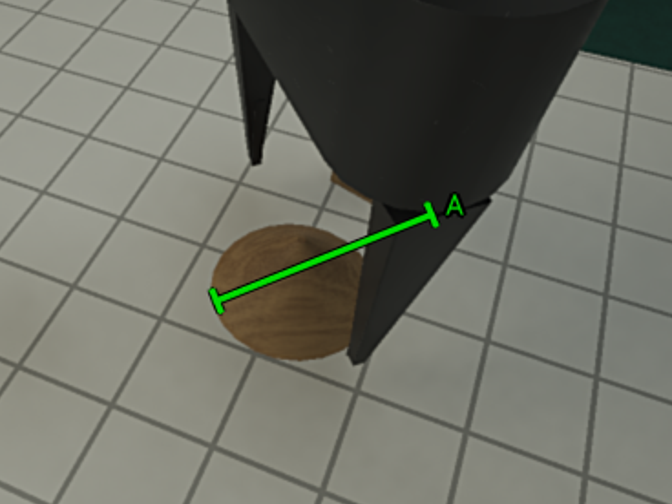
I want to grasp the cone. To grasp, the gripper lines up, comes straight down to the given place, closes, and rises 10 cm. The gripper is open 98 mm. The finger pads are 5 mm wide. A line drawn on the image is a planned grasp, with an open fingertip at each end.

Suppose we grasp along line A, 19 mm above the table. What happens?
It slips out of the fingers as they lift.
